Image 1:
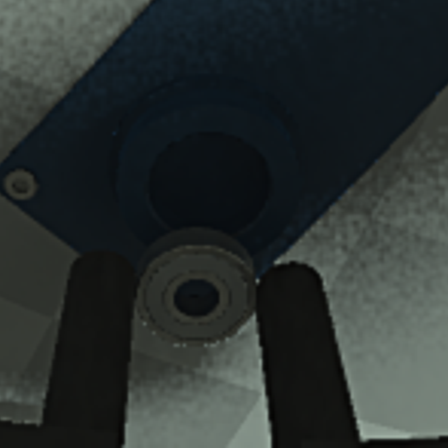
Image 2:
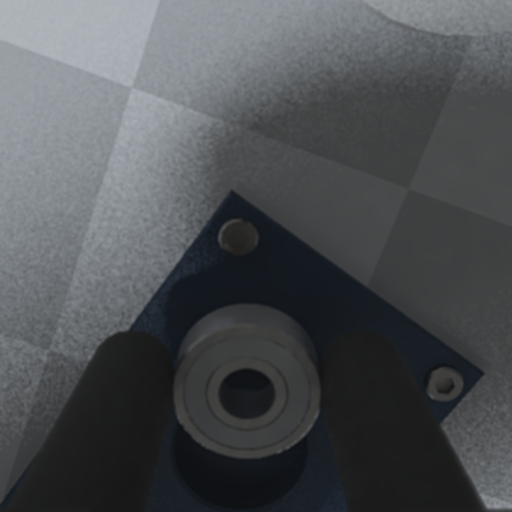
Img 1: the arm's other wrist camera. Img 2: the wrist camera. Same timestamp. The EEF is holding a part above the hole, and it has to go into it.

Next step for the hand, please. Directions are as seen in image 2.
Swing the part's rear end 3° nearer to the camera, pivoting on its leading end. Shift the part 1 mm to the left and 17 mm further from the camera. Then slide it straight in.
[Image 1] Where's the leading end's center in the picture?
(195, 278)
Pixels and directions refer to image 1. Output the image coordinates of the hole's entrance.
(209, 188)
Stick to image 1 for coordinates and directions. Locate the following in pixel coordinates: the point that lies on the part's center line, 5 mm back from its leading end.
(196, 291)
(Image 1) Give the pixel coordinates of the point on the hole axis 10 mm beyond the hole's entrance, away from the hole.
(211, 213)
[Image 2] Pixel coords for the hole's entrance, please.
(240, 452)
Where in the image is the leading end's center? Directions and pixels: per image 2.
(247, 369)
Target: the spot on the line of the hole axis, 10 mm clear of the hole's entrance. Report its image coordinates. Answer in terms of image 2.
(240, 485)
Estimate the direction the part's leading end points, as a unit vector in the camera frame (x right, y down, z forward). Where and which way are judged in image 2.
[0.01, -0.31, 0.95]
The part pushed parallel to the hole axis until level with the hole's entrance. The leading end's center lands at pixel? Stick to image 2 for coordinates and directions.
(247, 357)
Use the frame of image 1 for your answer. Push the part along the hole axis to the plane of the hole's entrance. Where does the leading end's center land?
(194, 265)
